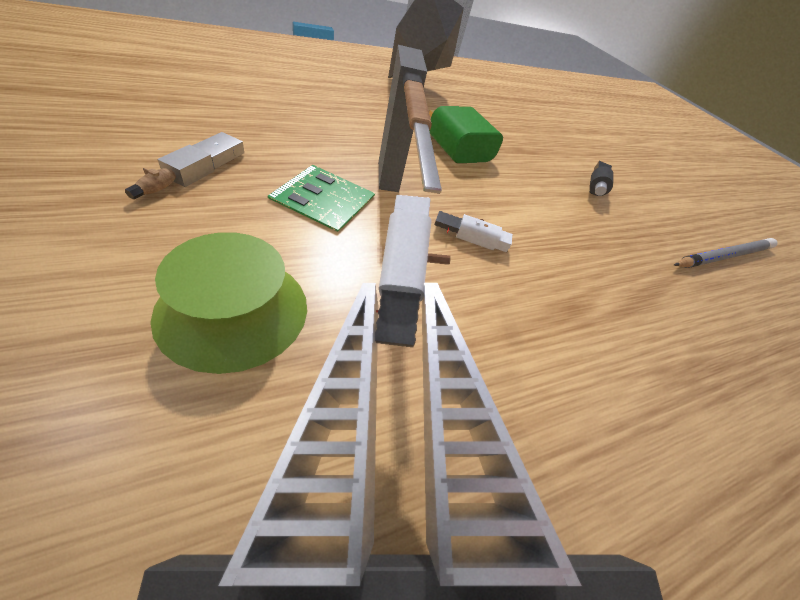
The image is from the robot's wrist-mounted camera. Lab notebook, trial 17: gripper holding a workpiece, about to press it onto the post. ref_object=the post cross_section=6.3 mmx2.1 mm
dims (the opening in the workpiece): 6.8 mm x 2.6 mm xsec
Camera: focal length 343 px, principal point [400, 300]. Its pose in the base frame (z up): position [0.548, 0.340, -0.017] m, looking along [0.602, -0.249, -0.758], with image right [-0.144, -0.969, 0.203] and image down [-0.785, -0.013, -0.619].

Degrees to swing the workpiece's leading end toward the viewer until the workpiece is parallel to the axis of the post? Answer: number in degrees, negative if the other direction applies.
-16.5
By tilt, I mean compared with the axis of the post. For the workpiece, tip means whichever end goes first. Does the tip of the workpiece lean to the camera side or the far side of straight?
It leans to the camera side, by 16.5°.
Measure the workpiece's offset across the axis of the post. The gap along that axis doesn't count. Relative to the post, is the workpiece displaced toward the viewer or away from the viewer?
Toward the viewer
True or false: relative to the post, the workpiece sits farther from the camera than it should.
False
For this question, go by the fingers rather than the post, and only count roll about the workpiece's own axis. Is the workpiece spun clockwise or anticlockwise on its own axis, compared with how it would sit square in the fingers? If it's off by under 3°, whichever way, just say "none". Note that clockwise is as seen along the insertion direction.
none
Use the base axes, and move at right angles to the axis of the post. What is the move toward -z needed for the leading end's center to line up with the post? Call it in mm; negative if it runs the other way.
-1.4
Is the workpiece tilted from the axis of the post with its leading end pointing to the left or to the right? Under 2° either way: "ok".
Right
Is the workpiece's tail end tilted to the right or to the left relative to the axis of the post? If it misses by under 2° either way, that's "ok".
Left
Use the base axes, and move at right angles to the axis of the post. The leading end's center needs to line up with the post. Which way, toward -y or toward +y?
-y
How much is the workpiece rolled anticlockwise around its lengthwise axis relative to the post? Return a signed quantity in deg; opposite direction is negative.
+12.0
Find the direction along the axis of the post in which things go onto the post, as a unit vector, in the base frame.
[1.00, -0.10, 0.00]
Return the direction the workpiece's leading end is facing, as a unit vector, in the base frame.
[0.92, -0.19, 0.34]
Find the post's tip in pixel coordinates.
[432, 191]
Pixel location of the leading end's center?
[413, 202]
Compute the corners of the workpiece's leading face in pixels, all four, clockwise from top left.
[396, 194], [430, 197], [429, 210], [396, 206]
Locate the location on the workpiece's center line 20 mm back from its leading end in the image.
[406, 257]
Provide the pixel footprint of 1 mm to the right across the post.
3.0
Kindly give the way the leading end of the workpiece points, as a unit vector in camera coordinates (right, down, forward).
[0.12, -0.93, 0.34]
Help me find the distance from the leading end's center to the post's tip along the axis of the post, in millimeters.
5.9
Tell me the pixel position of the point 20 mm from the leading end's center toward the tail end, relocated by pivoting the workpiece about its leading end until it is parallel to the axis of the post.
[418, 244]
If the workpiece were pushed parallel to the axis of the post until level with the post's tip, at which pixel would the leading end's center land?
[412, 191]
